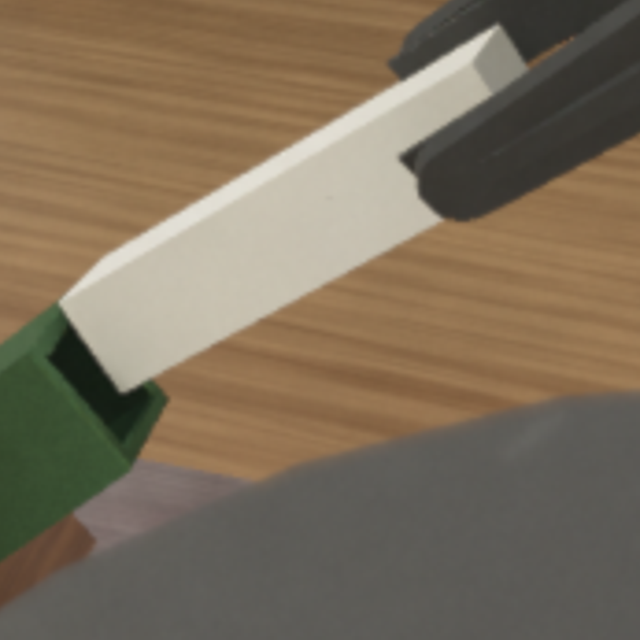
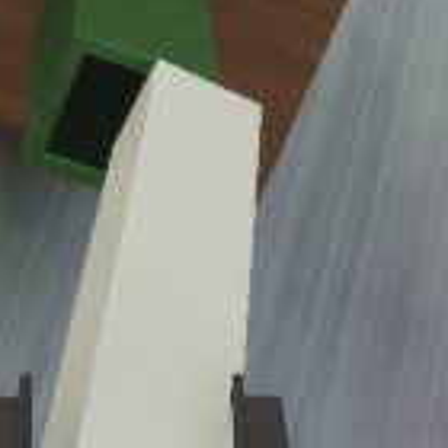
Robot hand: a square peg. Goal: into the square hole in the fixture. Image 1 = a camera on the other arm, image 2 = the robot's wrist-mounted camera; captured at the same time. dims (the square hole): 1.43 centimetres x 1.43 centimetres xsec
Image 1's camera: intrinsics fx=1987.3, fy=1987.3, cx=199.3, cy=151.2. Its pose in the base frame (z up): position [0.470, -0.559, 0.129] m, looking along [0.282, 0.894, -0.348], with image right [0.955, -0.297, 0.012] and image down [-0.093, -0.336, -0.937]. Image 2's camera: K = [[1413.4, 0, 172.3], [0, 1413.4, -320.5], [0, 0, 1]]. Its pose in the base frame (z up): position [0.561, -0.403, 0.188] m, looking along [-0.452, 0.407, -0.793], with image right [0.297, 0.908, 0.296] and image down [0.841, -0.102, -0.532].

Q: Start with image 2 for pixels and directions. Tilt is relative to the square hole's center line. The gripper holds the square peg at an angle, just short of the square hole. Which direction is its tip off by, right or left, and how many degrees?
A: Right, 8 degrees

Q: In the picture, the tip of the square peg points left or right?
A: right

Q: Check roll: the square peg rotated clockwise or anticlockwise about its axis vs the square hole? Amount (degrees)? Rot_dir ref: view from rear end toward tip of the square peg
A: 3° clockwise

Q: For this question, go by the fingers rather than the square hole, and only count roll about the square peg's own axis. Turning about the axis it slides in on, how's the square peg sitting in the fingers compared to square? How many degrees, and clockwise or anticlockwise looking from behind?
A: 23 degrees clockwise

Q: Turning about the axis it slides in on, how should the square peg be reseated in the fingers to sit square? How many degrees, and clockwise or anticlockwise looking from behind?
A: 23 degrees anticlockwise

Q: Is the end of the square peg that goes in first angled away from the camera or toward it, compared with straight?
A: toward

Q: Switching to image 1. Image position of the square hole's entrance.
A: [102, 375]

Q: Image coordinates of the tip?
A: [112, 324]

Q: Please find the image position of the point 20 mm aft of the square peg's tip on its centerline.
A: [230, 257]

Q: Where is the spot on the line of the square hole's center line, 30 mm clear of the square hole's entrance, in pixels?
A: [281, 245]

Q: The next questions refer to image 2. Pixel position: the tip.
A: [186, 126]

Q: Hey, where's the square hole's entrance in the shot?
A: [119, 123]

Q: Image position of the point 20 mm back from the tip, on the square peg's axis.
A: [170, 227]

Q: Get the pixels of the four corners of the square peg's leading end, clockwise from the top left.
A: [158, 58], [261, 105], [214, 193], [113, 147]

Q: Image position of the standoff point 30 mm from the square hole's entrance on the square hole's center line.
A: [121, 273]

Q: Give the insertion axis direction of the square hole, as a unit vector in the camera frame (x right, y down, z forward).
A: [-0.05, -0.22, 0.98]

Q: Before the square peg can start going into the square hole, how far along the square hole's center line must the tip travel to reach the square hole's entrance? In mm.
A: 1.6 mm

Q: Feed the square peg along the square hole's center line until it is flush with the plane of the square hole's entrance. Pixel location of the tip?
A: [185, 120]

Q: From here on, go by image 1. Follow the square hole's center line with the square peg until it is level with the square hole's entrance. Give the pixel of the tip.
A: [103, 330]
